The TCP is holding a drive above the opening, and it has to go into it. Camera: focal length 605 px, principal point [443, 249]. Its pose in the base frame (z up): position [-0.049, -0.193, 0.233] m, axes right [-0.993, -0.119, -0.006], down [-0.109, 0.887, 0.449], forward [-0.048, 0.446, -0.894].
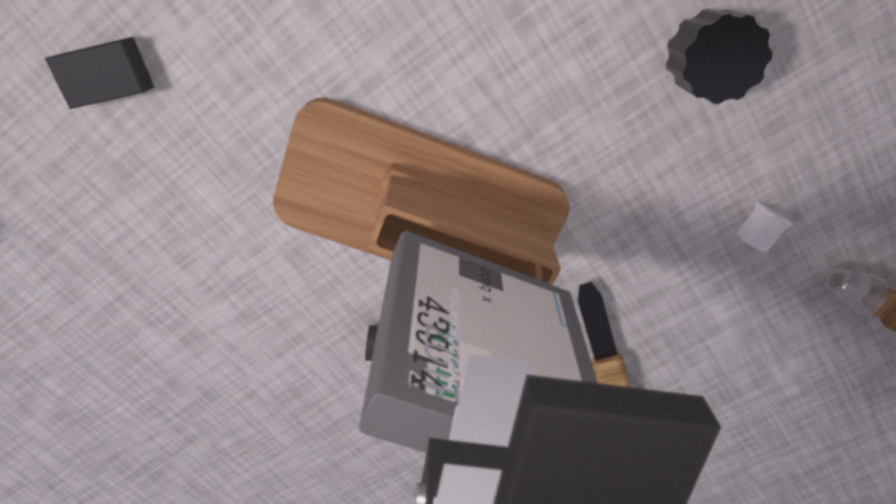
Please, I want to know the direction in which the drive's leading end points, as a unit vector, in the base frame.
[-0.01, -0.04, -1.00]

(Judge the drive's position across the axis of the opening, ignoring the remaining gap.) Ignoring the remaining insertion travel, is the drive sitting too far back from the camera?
Yes.

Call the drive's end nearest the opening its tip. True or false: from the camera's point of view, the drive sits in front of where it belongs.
False

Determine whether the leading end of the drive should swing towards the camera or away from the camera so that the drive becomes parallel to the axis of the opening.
Away

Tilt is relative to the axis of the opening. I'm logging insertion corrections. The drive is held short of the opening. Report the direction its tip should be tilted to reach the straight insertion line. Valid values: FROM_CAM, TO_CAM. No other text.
FROM_CAM

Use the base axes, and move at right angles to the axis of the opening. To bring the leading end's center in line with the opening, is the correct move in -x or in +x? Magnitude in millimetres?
+x, 5 mm

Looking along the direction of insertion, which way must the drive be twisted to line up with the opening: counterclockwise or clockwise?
counterclockwise

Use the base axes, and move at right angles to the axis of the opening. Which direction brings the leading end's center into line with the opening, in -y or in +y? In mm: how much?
-y, 1 mm

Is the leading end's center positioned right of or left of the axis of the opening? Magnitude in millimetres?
Right, 5 mm

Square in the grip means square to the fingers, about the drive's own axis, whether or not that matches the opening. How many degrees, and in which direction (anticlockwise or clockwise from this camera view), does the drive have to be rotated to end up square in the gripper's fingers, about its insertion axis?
14°, anticlockwise

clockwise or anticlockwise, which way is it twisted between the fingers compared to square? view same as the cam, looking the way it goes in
clockwise

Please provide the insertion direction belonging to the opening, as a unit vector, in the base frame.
[0.00, 0.00, -1.00]

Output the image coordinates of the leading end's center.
[482, 276]

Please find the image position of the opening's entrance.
[465, 258]

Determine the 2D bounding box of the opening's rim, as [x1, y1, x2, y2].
[374, 212, 554, 300]

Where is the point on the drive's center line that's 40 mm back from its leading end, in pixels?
[487, 352]

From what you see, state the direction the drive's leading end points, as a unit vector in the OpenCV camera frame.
[0.02, -0.48, 0.88]

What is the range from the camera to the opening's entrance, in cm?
20.9 cm

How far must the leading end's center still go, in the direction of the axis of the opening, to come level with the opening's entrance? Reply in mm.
11 mm

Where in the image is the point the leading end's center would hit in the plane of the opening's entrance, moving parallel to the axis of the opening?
[480, 261]
